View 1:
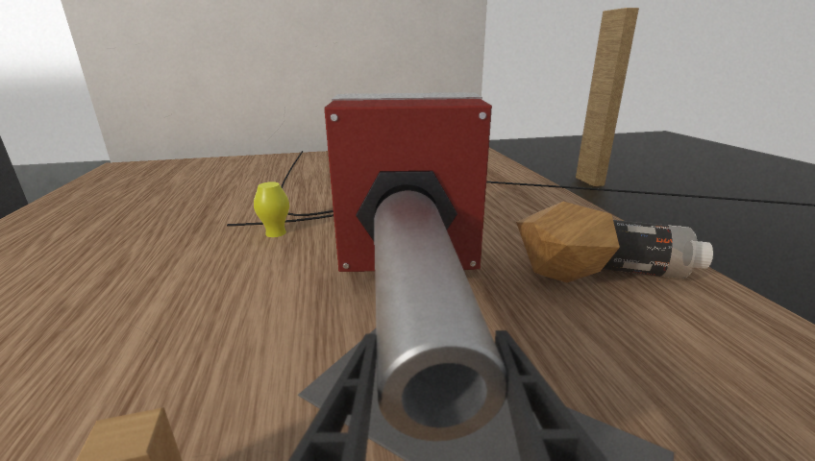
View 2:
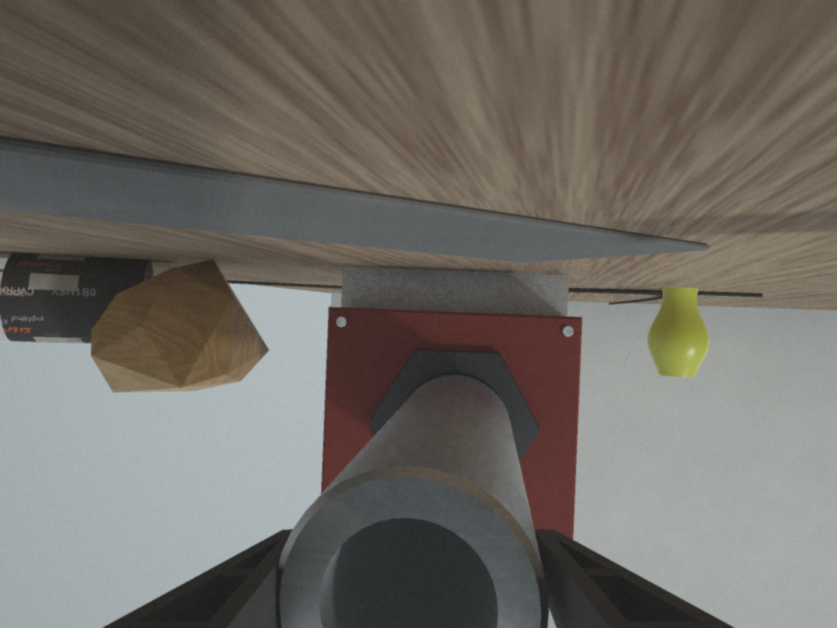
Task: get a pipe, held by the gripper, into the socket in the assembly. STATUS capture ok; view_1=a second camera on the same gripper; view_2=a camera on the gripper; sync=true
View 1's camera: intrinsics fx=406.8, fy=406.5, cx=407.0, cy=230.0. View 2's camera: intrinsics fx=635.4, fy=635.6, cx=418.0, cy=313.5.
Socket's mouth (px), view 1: (406, 215)
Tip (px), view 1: (407, 222)
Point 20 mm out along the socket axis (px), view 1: (407, 227)
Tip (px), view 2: (454, 430)
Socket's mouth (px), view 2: (454, 425)
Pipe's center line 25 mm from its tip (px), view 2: (450, 445)
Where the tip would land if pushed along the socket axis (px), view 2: (454, 425)
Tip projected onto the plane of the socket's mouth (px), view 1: (406, 215)
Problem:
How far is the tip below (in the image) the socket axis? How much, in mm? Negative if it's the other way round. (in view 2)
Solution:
0
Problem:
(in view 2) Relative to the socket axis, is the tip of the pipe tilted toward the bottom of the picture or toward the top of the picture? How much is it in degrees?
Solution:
0.0 degrees
